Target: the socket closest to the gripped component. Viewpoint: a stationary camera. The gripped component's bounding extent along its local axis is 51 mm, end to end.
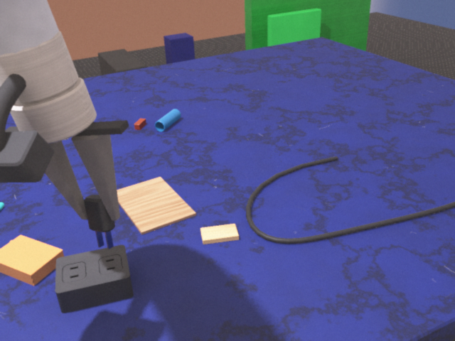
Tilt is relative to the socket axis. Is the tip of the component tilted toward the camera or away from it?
toward

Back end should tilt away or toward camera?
toward

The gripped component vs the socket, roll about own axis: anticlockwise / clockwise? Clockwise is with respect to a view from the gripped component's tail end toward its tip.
Anticlockwise

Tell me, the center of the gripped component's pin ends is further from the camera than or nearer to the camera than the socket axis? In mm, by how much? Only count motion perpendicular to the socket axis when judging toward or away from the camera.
Further, 6.5 mm

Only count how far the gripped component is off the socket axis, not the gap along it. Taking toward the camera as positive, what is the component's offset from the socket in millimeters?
-6.5 mm

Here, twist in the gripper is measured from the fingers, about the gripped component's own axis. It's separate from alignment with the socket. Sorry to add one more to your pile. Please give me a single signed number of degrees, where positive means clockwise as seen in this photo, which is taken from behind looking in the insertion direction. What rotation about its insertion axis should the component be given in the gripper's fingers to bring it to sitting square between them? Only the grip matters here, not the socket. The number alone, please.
-12

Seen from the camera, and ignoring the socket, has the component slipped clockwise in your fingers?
Yes
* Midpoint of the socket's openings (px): (110, 264)
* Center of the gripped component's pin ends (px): (106, 247)
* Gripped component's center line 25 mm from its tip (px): (101, 223)
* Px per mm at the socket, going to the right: 1.1
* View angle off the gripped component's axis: 70°
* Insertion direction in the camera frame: [0.04, 0.87, 0.48]
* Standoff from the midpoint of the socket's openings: 16.2 mm
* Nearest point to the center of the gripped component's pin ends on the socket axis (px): (107, 251)
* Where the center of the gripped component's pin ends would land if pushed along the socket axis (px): (108, 260)
